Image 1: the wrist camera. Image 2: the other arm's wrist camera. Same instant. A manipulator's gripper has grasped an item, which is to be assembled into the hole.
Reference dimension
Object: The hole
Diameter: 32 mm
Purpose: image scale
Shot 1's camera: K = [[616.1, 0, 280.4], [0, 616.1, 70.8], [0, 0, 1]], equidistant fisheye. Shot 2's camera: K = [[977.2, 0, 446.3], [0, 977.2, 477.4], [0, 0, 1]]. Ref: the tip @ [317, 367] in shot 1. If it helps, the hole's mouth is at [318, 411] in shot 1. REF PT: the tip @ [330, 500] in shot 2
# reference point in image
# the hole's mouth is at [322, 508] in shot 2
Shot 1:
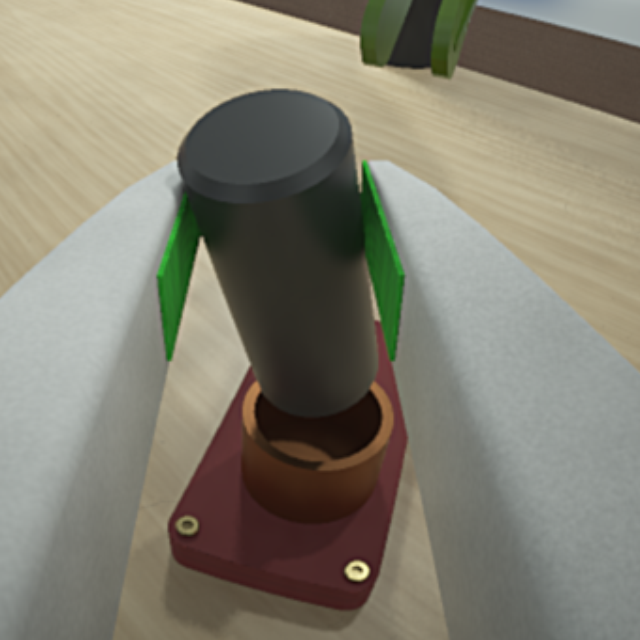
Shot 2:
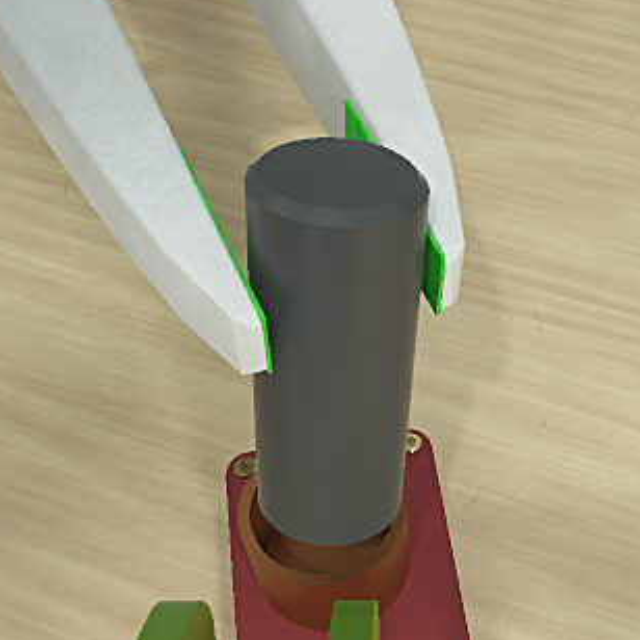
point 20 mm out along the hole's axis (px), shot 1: [326, 356]
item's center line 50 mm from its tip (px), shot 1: [283, 228]
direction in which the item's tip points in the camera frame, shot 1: [0.17, 0.85, 0.50]
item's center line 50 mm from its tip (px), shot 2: [335, 294]
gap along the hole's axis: 10.8 mm
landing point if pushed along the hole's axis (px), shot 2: [335, 525]
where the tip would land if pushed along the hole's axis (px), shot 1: [313, 396]
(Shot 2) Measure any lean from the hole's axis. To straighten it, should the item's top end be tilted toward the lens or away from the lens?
Toward the lens, 15 degrees.
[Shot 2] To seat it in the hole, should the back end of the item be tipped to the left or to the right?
left
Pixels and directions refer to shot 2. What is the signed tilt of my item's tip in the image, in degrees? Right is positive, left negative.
-10°
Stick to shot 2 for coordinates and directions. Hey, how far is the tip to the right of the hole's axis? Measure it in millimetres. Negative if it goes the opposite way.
2.0
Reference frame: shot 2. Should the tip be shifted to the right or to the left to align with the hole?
left
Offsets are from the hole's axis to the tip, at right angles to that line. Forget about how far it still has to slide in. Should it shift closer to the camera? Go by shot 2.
No
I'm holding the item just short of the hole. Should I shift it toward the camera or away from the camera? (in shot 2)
I should shift it away from the camera.
